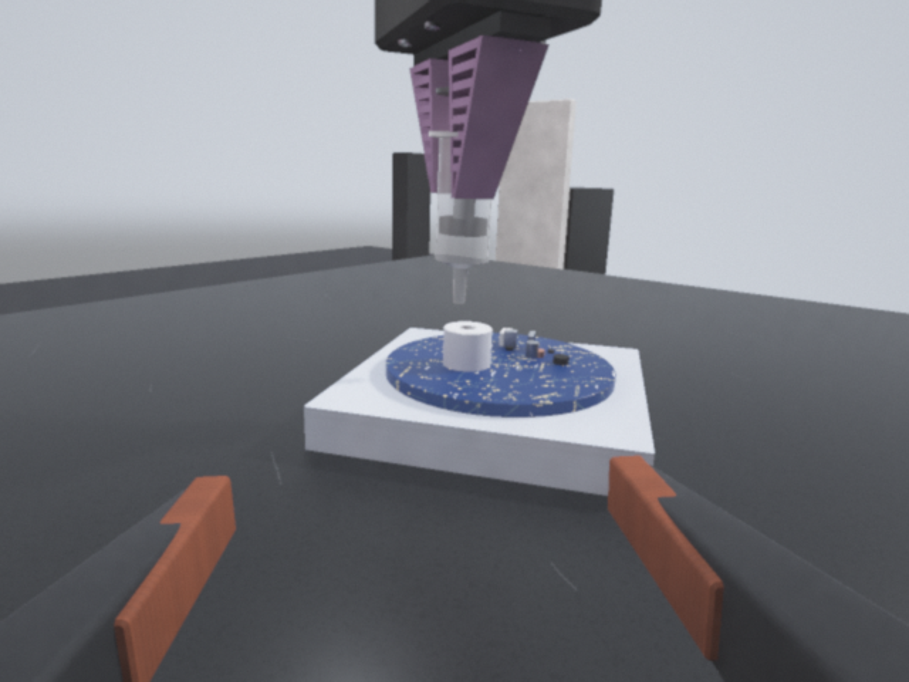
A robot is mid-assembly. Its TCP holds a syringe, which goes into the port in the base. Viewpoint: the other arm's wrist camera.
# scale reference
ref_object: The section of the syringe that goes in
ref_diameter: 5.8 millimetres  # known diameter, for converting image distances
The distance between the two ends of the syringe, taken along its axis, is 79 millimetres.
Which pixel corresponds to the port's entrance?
[467, 327]

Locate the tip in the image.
[458, 302]

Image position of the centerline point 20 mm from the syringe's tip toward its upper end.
[461, 252]

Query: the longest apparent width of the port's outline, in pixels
17

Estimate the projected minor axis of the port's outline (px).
4

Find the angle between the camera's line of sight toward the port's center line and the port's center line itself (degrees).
76

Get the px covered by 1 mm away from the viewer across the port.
0.6

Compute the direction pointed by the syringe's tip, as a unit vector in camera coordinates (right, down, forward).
[-0.05, 0.95, 0.30]

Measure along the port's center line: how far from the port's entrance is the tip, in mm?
9.6 mm

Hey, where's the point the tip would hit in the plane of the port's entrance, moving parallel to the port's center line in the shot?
[458, 325]

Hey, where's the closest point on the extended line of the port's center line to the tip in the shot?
[468, 304]

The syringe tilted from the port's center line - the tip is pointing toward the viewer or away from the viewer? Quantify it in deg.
2 degrees away

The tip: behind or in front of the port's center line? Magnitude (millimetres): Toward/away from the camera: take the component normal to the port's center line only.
Unclear from this view: somewhere between 6.0 mm in front and 4.0 mm behind. A closer look or another angle would help.
